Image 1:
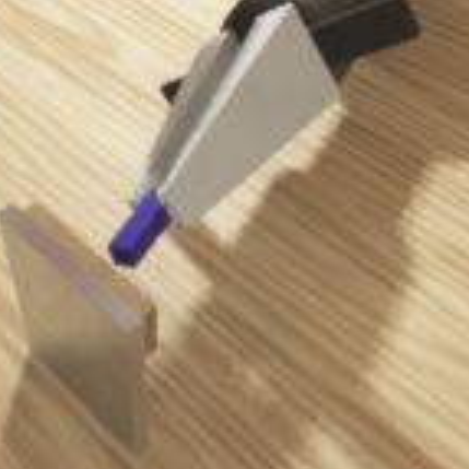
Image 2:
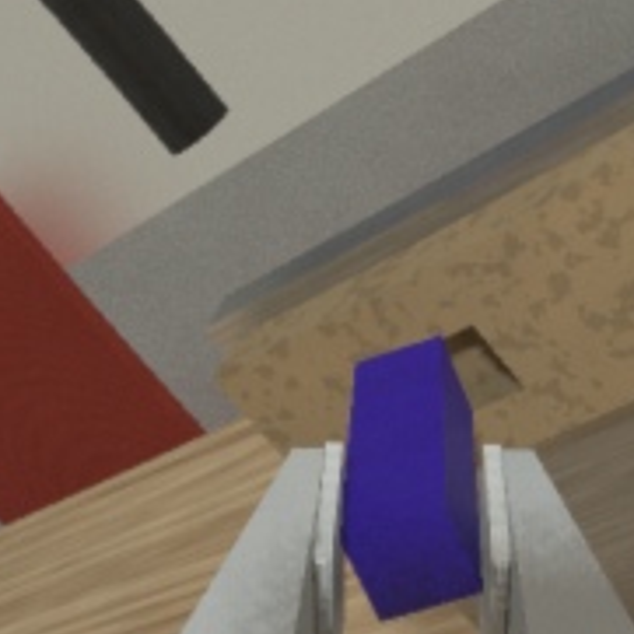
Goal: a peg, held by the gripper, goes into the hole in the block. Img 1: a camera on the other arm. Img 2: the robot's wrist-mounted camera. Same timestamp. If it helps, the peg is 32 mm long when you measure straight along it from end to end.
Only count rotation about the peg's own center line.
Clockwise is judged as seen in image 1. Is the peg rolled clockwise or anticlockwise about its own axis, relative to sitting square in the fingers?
Clockwise
